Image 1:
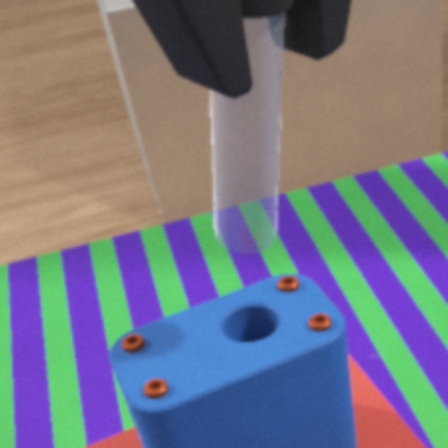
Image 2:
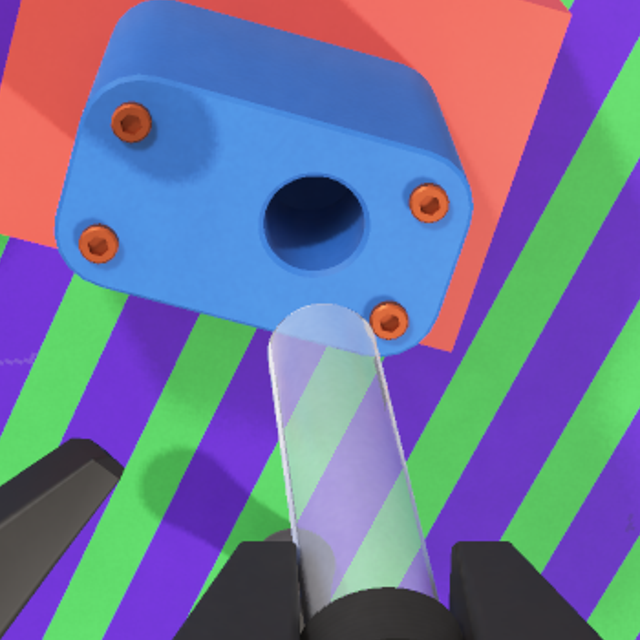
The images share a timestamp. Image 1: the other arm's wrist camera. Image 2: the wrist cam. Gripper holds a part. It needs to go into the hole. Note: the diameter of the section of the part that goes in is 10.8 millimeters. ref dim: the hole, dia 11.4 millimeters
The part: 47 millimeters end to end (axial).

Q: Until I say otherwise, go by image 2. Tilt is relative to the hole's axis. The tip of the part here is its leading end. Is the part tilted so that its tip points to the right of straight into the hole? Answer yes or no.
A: no
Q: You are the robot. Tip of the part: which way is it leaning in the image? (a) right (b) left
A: b
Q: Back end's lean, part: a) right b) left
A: a
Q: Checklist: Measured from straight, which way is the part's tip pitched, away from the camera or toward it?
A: The tip is pitched 10° toward the camera.
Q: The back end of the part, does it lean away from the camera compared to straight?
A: Yes
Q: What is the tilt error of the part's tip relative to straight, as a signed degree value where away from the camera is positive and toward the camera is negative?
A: -10°
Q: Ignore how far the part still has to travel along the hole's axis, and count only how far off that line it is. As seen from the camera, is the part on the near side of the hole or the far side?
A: far
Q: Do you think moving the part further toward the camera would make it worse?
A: No
